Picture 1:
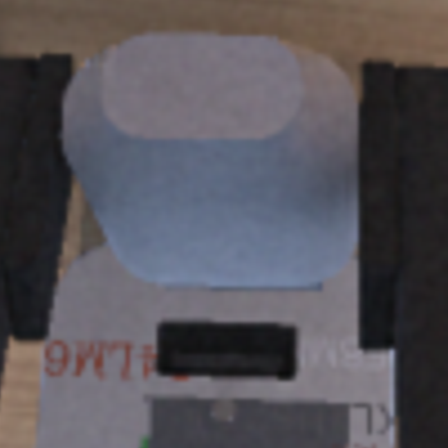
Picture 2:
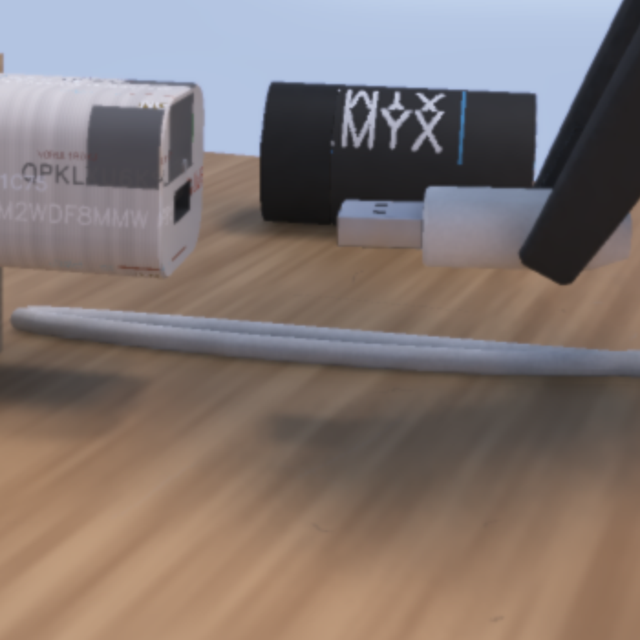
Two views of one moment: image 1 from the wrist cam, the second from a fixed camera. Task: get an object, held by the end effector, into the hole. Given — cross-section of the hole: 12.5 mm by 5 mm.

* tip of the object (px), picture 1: (244, 262)
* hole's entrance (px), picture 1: (226, 349)
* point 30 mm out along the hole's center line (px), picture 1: (209, 254)
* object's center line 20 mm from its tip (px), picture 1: (225, 187)
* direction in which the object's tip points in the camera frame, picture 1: [0.05, 0.38, 0.92]
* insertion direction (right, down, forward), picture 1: [0.02, 0.41, 0.91]
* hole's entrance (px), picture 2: (182, 201)
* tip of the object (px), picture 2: (340, 222)
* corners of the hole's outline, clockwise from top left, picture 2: (174, 192), (191, 177), (190, 210), (173, 225)
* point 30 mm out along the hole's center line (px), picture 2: (385, 214)
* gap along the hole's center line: 23.7 mm
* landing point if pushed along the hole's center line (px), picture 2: (179, 212)
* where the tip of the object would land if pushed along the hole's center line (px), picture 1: (253, 336)
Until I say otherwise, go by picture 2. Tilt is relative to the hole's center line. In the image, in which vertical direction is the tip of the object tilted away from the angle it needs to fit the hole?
Down
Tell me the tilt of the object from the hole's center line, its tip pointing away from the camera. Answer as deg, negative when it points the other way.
-1
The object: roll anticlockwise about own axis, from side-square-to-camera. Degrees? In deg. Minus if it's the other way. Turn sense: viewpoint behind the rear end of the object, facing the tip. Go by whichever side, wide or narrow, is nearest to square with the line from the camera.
12
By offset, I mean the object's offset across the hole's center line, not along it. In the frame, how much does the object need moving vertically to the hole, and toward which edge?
1.7 mm, toward the top edge
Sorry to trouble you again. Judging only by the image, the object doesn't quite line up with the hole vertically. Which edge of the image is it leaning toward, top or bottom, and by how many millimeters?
Bottom, 1.7 mm
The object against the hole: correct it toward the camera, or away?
away
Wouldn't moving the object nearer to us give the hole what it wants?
No
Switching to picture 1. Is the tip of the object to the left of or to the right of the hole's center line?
right
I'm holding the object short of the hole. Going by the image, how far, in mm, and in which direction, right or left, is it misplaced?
2.3 mm, right
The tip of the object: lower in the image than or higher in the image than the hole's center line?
higher
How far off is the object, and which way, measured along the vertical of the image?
1.1 mm toward the top
